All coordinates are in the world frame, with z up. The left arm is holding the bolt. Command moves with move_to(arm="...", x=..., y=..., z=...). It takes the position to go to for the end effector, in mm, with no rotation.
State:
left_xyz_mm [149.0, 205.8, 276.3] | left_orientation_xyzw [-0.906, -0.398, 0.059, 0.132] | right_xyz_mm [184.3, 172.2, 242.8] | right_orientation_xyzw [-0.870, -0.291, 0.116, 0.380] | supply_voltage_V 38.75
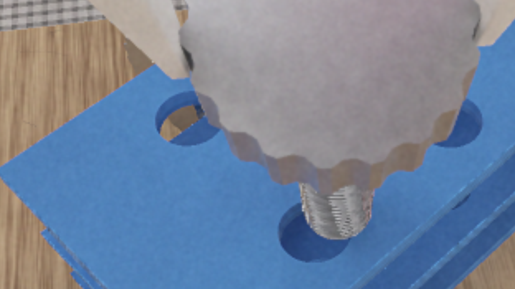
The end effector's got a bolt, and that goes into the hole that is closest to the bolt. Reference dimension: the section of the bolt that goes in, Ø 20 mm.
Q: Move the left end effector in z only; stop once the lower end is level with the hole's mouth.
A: move_to(arm="left", x=149.0, y=205.8, z=273.3)

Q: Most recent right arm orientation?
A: [-0.870, -0.291, 0.116, 0.380]
